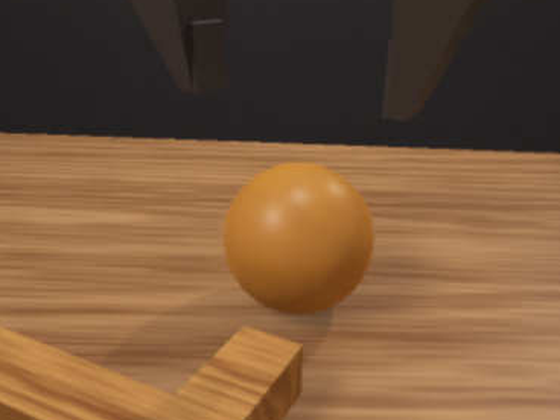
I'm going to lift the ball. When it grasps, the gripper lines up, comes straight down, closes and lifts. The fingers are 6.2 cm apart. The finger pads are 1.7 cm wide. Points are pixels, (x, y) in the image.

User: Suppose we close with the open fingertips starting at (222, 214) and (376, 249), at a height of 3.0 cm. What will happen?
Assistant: It's held firmly, and lifts cleanly.
